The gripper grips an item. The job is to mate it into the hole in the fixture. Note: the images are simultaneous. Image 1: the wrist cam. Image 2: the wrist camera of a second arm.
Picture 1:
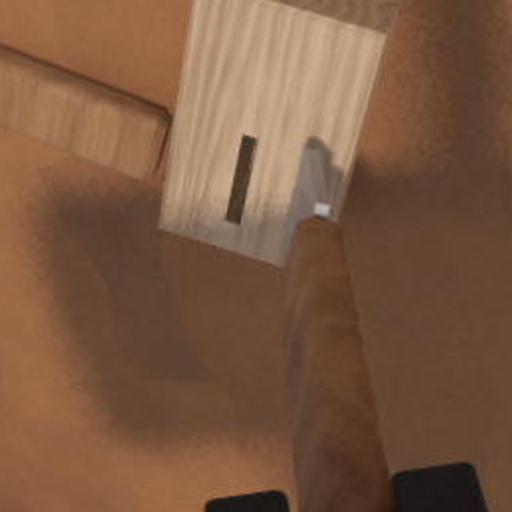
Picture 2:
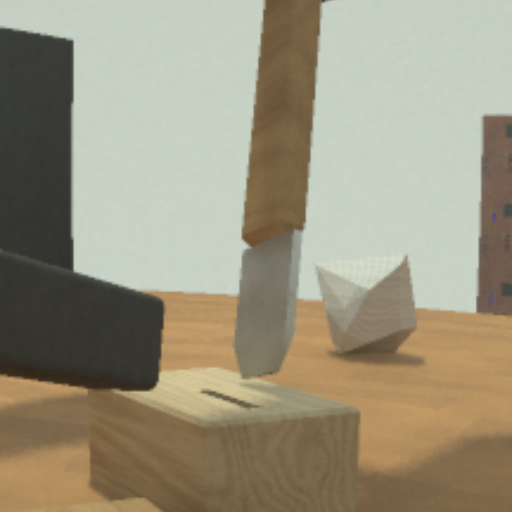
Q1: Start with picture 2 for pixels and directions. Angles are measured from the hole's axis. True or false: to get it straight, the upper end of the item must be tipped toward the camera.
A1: True
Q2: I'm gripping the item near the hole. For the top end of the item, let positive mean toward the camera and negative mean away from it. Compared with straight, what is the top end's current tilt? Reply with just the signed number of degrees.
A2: -20
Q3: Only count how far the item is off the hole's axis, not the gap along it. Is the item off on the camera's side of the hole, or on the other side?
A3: the other side
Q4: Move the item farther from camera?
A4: No
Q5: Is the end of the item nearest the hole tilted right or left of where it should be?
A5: left
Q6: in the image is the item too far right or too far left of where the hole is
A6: too far right
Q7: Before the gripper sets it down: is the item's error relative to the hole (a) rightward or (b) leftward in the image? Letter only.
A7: a
